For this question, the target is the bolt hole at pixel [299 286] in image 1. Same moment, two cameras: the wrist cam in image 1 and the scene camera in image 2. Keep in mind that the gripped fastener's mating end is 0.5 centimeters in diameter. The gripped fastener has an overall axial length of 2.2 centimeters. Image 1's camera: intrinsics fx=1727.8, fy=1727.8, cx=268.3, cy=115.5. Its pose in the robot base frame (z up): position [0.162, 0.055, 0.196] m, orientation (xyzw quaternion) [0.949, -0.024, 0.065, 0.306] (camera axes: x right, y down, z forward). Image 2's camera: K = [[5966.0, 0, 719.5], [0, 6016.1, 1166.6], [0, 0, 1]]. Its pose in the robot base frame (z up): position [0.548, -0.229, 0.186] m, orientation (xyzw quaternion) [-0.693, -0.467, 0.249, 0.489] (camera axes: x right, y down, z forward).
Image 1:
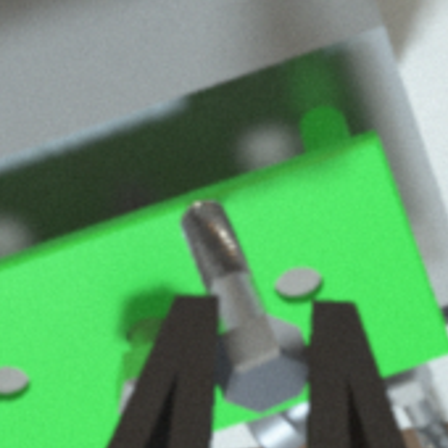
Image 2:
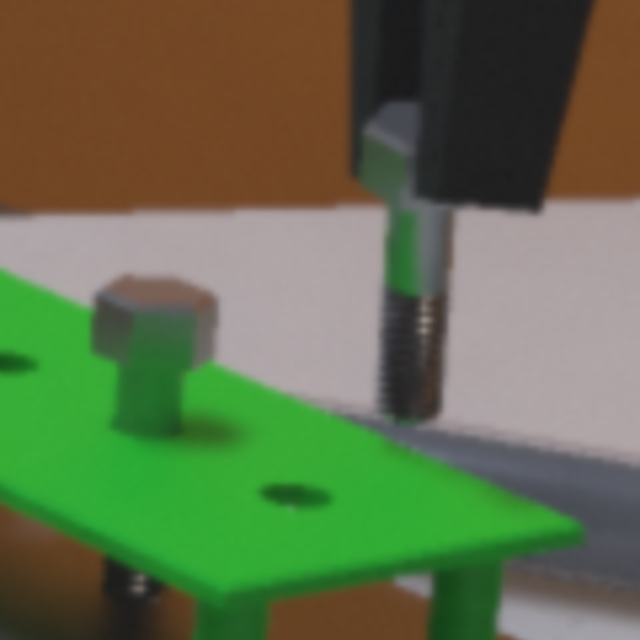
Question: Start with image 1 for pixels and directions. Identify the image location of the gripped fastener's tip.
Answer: [202, 217]

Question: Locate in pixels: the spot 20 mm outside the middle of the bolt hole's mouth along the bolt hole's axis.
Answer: [330, 422]

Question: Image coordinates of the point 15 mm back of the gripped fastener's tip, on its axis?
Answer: [246, 326]

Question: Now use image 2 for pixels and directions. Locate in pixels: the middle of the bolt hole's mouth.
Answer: [296, 495]

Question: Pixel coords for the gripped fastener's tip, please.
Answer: [408, 410]

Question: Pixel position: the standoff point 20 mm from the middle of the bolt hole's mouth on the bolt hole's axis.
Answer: [321, 213]

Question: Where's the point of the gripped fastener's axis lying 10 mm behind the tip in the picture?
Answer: [416, 283]

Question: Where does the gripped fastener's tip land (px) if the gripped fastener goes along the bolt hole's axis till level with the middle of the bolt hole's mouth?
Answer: [404, 444]

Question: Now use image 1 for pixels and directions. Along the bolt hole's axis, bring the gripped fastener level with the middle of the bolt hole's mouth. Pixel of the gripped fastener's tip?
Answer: [199, 201]

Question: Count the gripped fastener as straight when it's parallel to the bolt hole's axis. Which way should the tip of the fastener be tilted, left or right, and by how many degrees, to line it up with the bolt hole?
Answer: Right, 9 degrees

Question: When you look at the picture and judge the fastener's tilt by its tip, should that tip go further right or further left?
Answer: The tip should go further right.

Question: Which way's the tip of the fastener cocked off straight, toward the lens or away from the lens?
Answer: Toward

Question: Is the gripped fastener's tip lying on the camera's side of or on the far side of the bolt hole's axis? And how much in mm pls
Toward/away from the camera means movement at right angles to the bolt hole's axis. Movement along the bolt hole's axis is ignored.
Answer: 14 mm to the camera's side

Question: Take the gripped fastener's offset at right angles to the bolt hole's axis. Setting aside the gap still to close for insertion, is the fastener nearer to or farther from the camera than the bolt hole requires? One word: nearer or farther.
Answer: nearer

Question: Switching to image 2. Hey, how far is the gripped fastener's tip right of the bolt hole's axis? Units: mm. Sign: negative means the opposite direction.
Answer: 7
